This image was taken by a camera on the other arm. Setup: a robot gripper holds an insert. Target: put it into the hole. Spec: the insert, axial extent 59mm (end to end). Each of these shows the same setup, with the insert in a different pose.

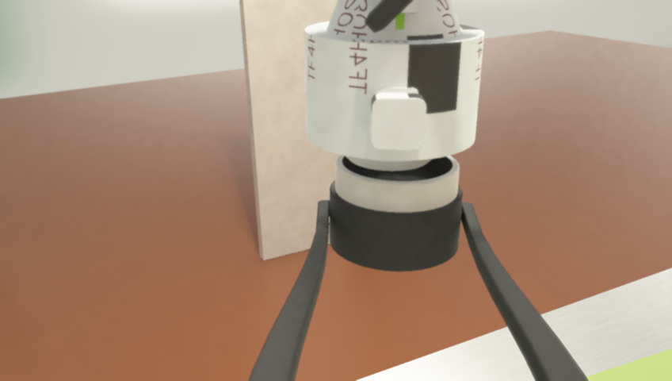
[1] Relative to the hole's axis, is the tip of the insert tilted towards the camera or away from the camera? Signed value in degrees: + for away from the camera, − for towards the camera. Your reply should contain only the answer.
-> 0

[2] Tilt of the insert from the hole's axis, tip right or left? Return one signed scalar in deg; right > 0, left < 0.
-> 0
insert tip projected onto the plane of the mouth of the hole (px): [388, 161]

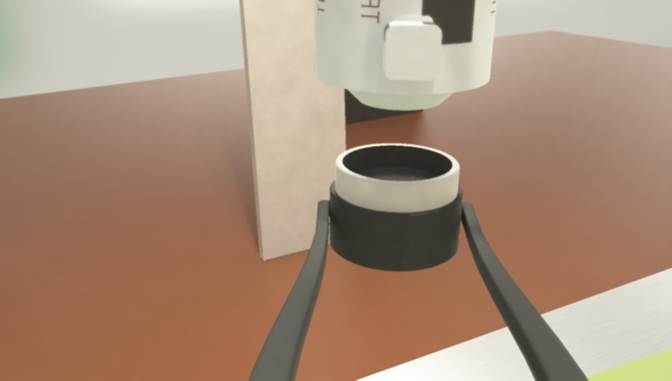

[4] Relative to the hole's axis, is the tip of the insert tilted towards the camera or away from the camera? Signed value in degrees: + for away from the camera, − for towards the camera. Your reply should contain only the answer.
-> 0

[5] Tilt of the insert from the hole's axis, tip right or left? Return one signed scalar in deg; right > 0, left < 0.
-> 0
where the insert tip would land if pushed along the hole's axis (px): [397, 161]

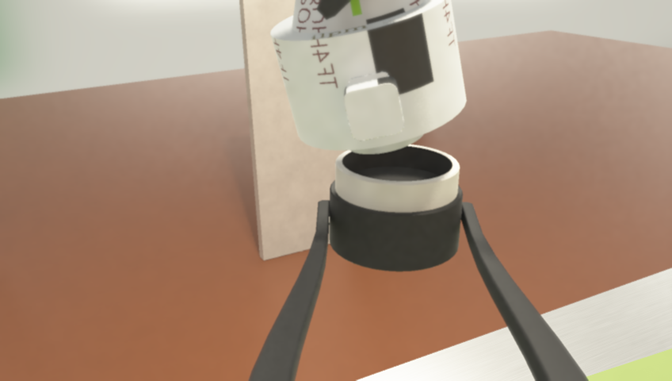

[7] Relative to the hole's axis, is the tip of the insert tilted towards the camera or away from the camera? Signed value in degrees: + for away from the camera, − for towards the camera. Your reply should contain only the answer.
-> 6

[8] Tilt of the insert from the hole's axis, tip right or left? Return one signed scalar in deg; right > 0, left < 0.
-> 13
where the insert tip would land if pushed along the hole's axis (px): [384, 161]

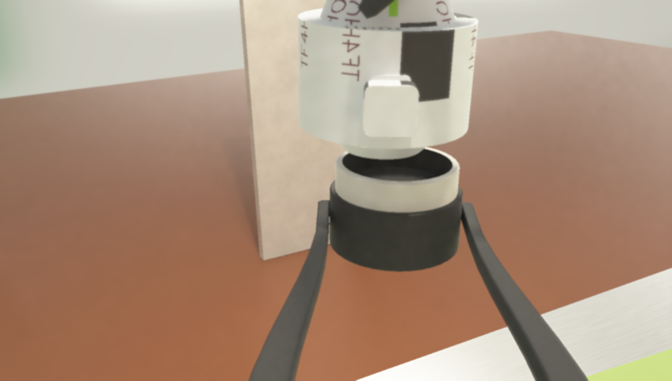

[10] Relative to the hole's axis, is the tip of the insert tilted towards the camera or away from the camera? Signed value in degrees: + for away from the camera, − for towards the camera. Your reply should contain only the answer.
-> 0

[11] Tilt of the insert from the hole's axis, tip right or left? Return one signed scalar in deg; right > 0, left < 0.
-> -1
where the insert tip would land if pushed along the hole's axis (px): [380, 160]

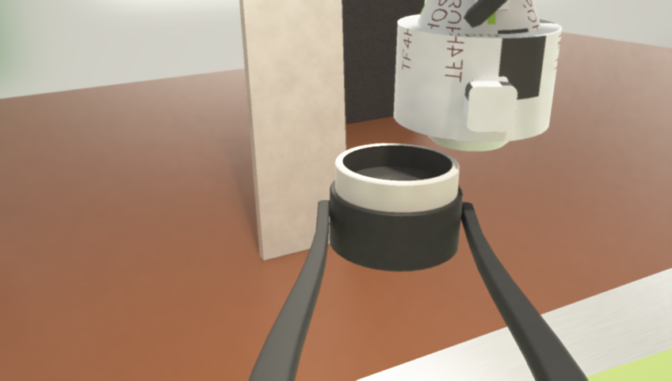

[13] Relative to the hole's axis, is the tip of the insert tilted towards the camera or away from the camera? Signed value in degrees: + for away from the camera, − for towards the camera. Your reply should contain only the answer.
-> 1

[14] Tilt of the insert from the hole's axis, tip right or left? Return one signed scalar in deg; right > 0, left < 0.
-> 0
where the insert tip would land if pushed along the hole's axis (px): [467, 140]
